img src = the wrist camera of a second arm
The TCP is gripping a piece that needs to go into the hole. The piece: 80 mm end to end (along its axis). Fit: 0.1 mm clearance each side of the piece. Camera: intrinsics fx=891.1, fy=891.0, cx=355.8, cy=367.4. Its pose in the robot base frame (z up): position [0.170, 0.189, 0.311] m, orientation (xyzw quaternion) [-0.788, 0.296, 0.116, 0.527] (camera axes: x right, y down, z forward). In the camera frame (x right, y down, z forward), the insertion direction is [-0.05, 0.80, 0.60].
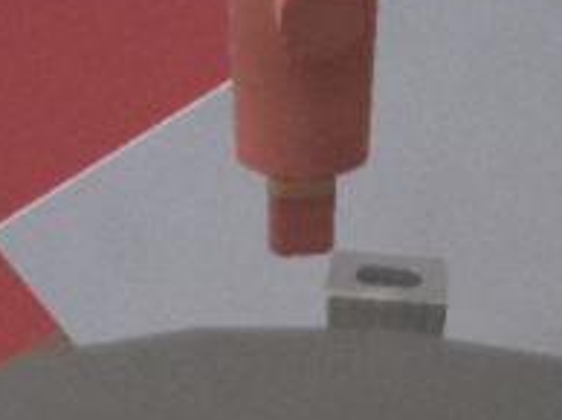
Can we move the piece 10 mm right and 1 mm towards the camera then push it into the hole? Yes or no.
No. Roll the piece 16° clockwise, as seen from its rear end. Then make that move, and push it straight in.
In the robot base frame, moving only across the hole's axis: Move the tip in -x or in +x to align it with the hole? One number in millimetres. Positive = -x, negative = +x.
-7
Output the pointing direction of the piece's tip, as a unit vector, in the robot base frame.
[-0.43, 0.34, -0.84]
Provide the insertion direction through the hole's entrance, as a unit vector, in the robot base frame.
[-0.43, 0.35, -0.83]
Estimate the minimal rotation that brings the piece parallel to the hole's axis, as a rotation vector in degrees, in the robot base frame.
[0, 0, 0]
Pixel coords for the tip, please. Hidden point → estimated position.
(301, 247)
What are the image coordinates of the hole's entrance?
(388, 276)
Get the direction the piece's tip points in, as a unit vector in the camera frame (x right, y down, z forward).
[-0.05, 0.80, 0.60]
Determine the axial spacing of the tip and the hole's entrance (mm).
3 mm
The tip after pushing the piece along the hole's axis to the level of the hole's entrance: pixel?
(300, 266)
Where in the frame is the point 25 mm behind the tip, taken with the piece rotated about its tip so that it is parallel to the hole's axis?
(304, 29)
